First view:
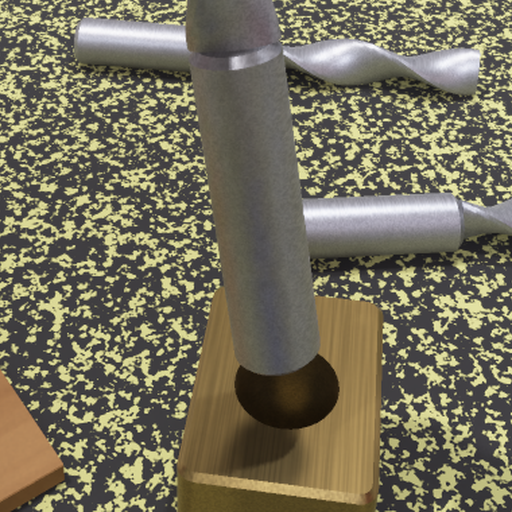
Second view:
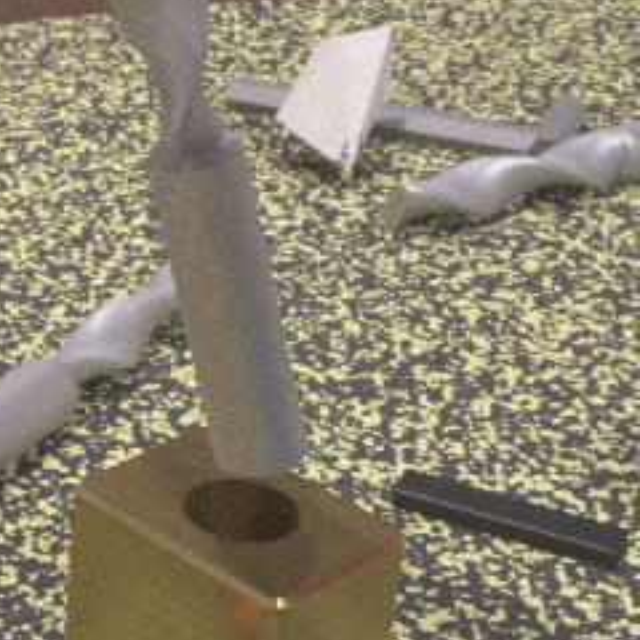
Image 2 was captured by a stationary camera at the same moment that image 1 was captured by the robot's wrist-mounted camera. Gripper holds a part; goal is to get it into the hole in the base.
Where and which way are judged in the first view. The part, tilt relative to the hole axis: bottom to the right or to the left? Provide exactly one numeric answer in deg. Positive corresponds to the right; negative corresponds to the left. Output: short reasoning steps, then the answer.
Bottom at (278, 353)
50 mm back along its center line: (233, 40)
If it were straight, that would be at (298, 76)
The difference has a component of 69.4 px to the left
At about 7.65 px/mm, that's 69.4 / 7.65 = 9.1 mm
Its rear end leans asin(9.1 / 50) = 10° that way, so its bottom points to the right
Final answer: 10

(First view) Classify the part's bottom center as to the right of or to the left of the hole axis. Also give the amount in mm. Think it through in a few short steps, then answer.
Bottom at (278, 353), hole at (286, 384)
Gap along the axis ≈ 11.1 mm
Pushed straight in, it lands at (274, 404)
Its miss has a component of 10.6 px to the left
Scale that way ≈ 6.41 px/mm
Offset = 10.6 / 6.41 = 1.7 mm
Final answer: left, 1.7 mm

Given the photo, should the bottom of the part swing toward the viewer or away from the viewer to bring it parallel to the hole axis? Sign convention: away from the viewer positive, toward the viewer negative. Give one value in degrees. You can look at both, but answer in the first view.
12

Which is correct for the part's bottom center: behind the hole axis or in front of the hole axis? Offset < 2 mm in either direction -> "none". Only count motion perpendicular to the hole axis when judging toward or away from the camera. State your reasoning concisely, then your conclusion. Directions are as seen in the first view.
The first view: bottom at (278, 353), hole at (286, 384)
The second view: bottom at (263, 459), hole at (241, 510)
Let g be the gap along the axis, d the offset away from the first view's camera, and s the offset to the right in the first view
s ≈ -1.7 mm
In the first view it looks 4.2 mm out along the axis: 0.64 g + 0.76 d + 0.01 s = 4.2
In the second view it looks 2.2 mm across the axis (right is positive): -0.82 d + 0.57 s = 2.2
Solving: g = 11.2 mm, d = -3.9 mm
Final answer: in front
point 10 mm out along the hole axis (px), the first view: (290, 340)
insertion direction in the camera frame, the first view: [-0.04, 0.87, 0.50]
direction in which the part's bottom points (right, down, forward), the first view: [0.13, 0.95, 0.29]
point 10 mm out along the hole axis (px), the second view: (248, 450)
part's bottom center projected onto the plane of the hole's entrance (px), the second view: (256, 526)
